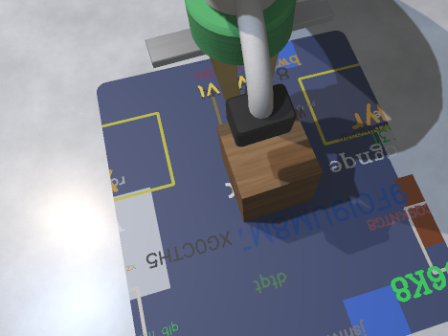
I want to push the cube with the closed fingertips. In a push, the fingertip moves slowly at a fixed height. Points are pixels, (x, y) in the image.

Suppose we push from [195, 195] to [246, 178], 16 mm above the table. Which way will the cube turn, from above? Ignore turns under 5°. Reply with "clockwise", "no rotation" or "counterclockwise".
no rotation

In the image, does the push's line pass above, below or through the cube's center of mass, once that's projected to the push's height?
Through it

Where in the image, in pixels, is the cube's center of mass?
[267, 165]
